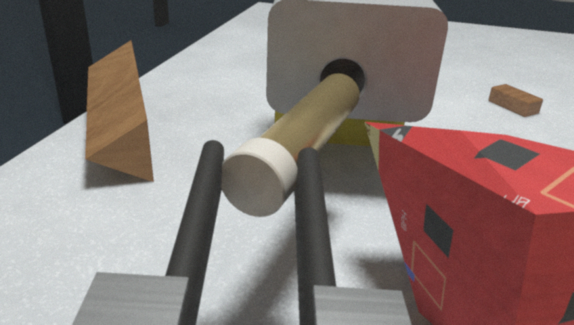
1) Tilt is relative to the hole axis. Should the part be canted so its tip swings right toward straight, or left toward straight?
Left

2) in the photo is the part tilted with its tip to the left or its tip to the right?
right

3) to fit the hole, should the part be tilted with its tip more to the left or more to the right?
left

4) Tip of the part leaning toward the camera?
No

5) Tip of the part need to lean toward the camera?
Yes

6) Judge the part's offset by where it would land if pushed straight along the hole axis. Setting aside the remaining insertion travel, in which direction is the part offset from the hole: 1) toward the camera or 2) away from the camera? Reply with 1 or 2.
2

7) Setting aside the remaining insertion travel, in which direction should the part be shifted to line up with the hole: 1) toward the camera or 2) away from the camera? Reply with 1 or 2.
1

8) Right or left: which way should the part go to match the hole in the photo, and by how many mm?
Right, 1 mm
